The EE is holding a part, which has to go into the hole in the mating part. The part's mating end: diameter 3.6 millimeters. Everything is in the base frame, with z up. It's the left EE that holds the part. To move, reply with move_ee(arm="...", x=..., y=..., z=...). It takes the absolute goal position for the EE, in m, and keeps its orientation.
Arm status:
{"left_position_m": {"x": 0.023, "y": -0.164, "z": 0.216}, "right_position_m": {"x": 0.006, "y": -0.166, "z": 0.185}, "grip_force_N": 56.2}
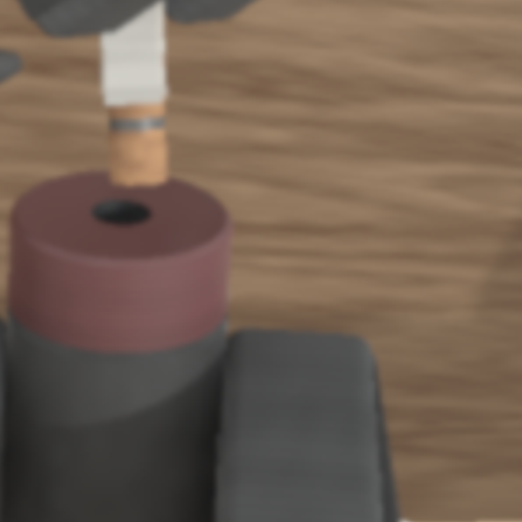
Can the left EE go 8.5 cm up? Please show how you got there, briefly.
Now at {"x": 0.023, "y": -0.164, "z": 0.216}
Move by {"x": 0.000, "y": 0.000, "z": 0.085}
x: 0.023 + 0.000 = 0.023
y: -0.164 + 0.000 = -0.164
z: 0.216 + 0.085 = 0.301
=> move_ee(arm="left", x=0.023, y=-0.164, z=0.301)

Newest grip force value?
56.2 N
